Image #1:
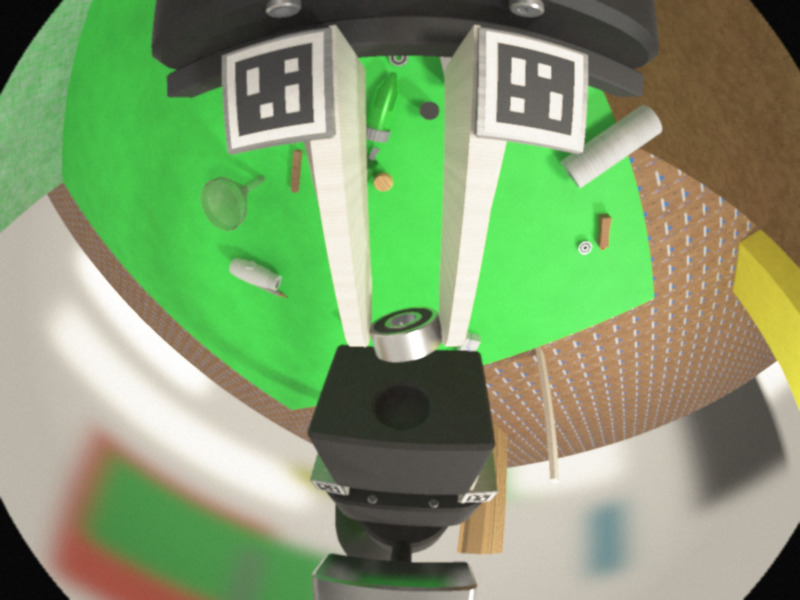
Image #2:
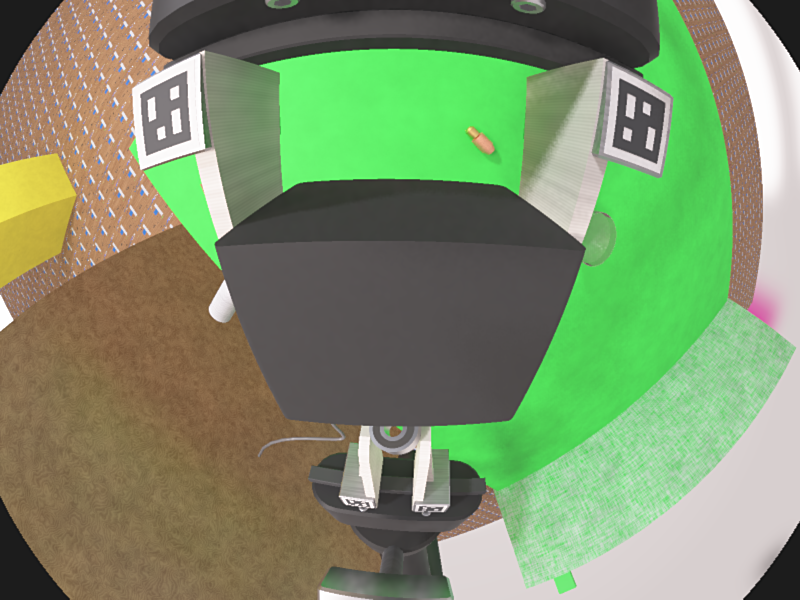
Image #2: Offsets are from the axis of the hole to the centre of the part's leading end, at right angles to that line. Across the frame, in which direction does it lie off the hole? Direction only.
left
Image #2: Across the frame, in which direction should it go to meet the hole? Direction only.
right
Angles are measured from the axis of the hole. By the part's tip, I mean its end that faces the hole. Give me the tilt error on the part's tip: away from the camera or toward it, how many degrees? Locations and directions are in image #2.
Toward the camera, 15°
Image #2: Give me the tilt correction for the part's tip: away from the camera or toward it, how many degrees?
Away from the camera, 15°
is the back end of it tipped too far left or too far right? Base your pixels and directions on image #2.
right
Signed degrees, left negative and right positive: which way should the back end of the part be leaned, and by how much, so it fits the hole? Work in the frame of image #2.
-15°
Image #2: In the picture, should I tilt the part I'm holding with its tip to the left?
No
